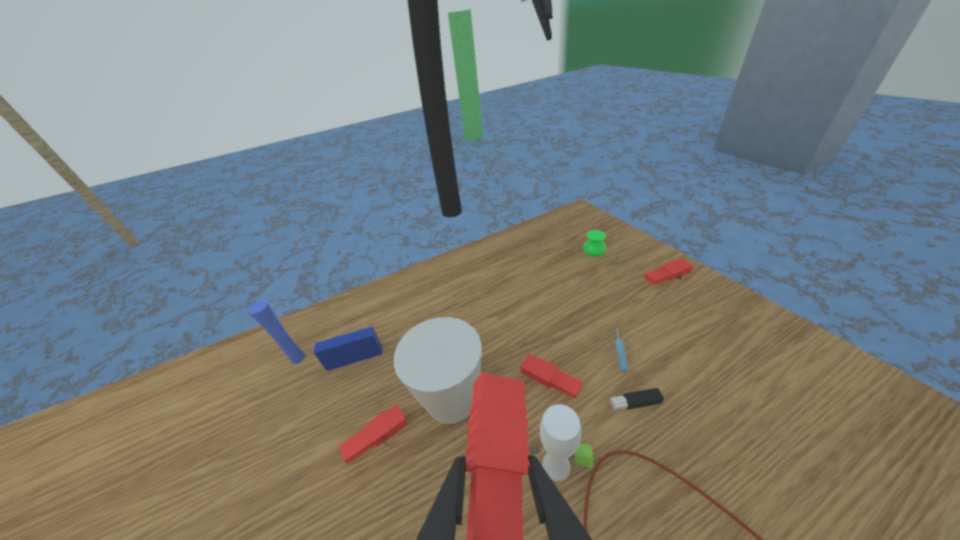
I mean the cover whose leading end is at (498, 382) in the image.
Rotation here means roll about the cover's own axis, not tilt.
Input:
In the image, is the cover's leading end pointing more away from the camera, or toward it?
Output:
away

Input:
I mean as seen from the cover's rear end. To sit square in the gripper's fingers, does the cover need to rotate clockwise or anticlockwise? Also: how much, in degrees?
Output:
anticlockwise, 19°

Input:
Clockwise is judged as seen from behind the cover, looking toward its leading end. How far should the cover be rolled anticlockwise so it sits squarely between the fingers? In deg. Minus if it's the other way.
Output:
19
